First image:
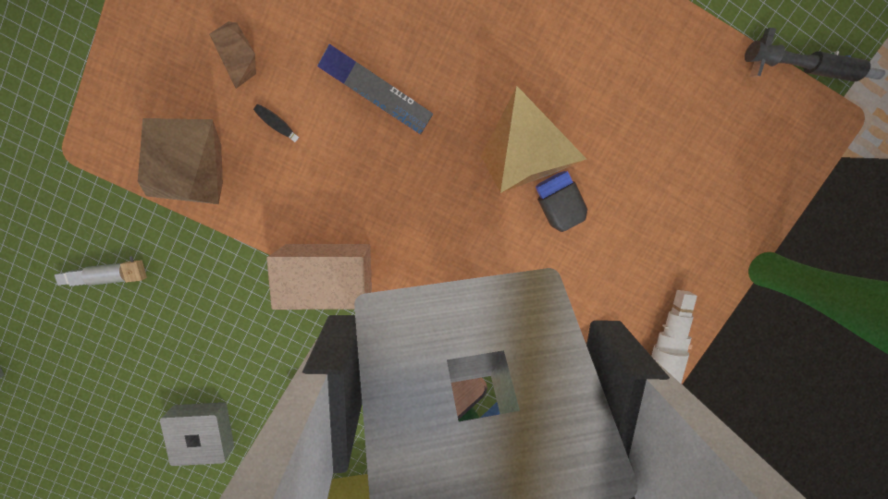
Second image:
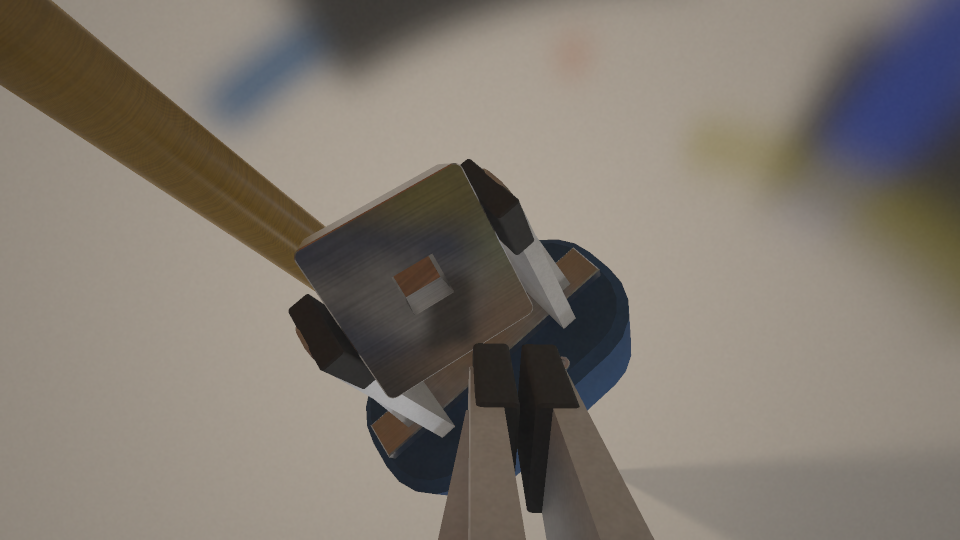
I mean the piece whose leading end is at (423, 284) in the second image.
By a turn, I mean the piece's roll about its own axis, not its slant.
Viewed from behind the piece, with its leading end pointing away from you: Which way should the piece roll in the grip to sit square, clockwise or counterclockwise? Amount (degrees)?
clockwise, 10°
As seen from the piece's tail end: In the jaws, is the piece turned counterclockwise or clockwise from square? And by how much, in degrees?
counterclockwise, 10°
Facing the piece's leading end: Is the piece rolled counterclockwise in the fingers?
no
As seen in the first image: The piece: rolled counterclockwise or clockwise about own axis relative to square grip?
counterclockwise
